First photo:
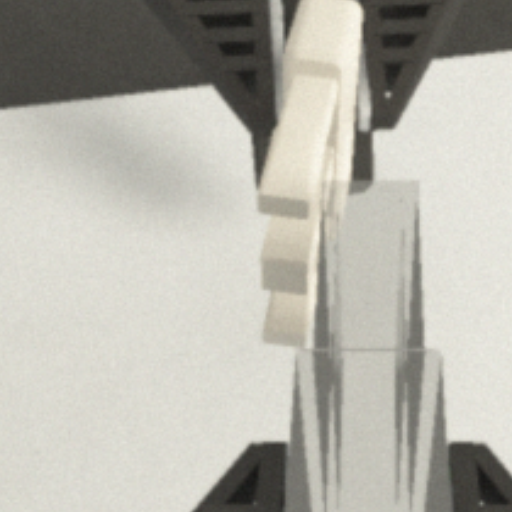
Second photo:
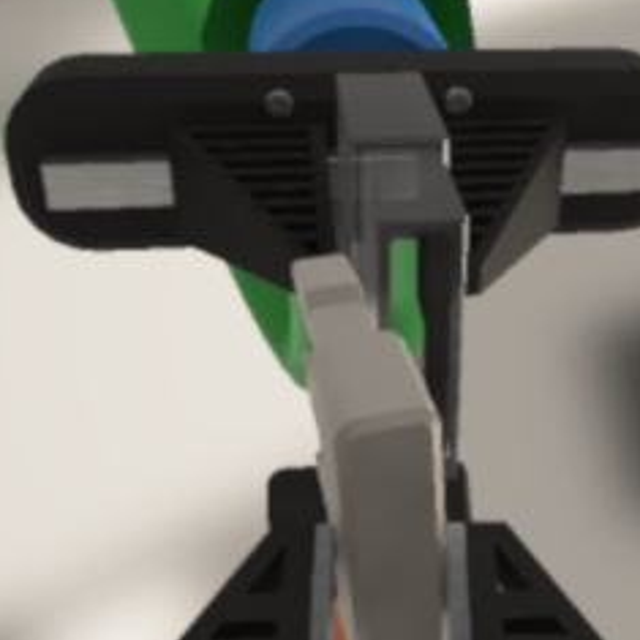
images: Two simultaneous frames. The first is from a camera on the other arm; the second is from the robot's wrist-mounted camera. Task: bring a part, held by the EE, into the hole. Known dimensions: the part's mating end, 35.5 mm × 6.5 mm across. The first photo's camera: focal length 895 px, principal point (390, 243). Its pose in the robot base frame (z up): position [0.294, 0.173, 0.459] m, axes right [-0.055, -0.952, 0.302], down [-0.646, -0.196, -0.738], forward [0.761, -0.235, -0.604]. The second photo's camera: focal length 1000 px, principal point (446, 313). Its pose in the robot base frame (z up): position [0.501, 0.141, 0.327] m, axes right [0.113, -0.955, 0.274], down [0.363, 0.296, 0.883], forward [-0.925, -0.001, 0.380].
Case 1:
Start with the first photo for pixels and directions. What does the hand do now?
Swing the part's rear end 7 degrees left, pivoting on its leading end. Turn it 4 degrees clockwise, as seen from its rear end. Move the part 12 mm right and 1 mm closer to the camera. Then guide it straight in.

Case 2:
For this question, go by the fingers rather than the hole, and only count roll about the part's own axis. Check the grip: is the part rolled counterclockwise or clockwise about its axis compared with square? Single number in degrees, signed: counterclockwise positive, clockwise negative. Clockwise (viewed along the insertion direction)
4
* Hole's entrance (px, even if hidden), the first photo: (369, 286)
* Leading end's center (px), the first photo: (283, 278)
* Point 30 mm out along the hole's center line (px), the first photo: (370, 137)
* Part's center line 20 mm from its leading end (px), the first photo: (308, 176)
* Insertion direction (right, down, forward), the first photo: [0.01, 0.75, -0.67]
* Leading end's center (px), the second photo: (330, 369)
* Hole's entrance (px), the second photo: (420, 361)
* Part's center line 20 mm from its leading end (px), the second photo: (361, 465)
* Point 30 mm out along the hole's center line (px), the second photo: (457, 512)
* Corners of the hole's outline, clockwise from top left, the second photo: (390, 233), (454, 231), (445, 471), (390, 475)
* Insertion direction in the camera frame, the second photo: [-0.15, -0.49, 0.86]
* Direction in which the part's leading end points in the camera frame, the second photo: [-0.27, -0.48, 0.83]
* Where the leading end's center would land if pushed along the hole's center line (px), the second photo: (330, 362)
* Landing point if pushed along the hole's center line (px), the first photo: (282, 288)
